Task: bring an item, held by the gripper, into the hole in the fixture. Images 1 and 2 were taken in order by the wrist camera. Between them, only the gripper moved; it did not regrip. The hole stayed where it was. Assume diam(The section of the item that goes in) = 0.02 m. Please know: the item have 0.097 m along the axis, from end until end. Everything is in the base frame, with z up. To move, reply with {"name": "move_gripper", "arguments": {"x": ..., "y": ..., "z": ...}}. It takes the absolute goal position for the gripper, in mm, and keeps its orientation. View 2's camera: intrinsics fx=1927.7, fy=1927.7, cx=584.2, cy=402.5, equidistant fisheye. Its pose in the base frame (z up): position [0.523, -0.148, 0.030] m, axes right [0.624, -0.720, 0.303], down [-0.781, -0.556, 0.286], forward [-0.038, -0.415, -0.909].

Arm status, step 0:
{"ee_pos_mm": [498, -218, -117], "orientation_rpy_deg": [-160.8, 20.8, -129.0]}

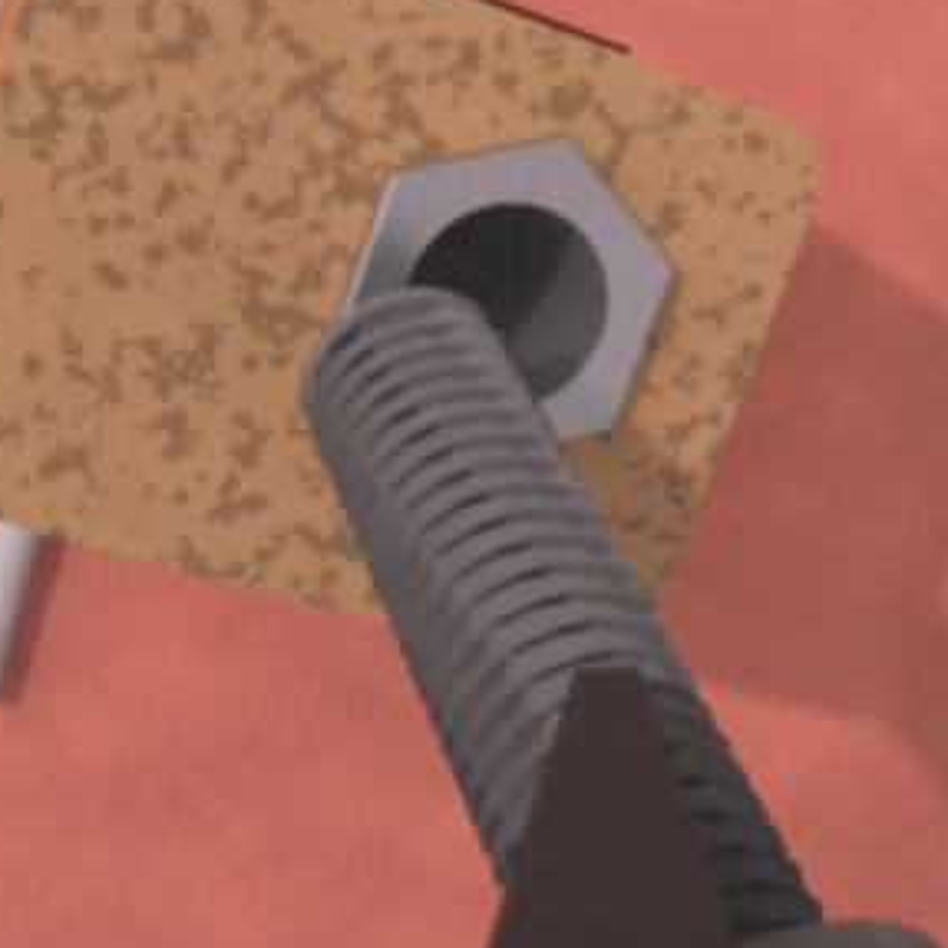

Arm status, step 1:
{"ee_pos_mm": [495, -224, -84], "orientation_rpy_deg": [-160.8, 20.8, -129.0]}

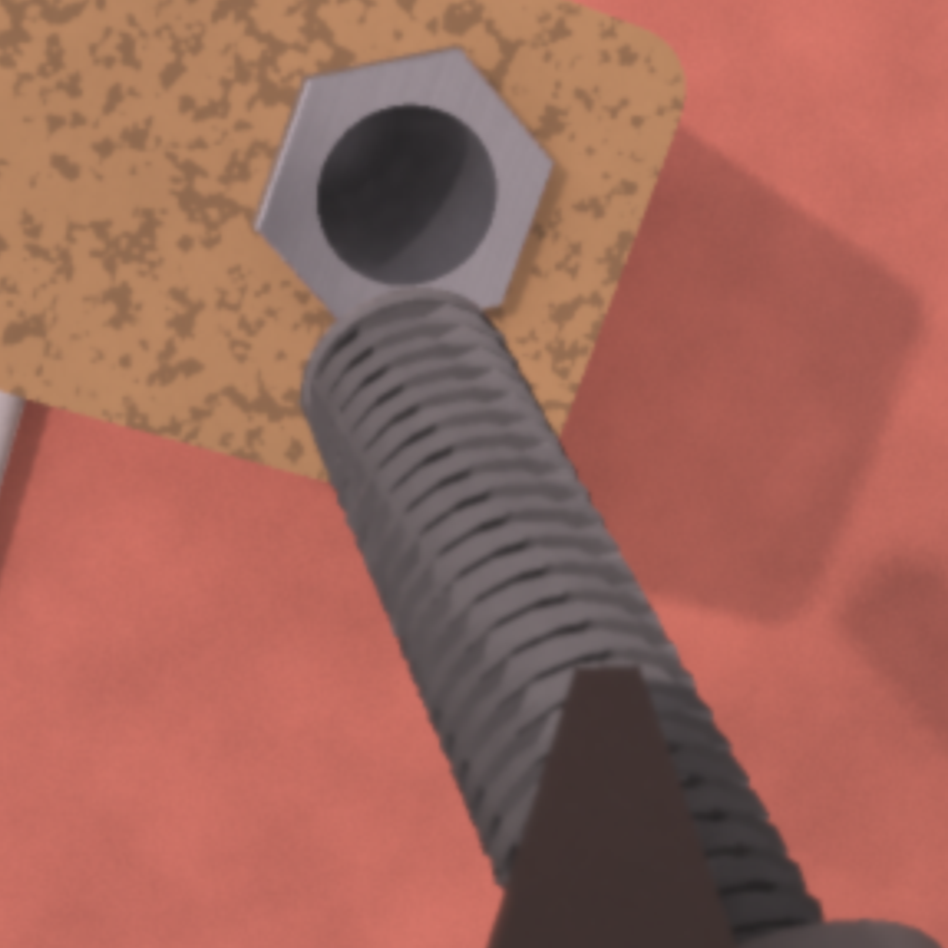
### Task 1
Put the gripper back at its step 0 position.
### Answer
{"name": "move_gripper", "arguments": {"x": 498, "y": -218, "z": -117}}
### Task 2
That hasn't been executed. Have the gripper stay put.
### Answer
{"name": "move_gripper", "arguments": {"x": 495, "y": -224, "z": -84}}
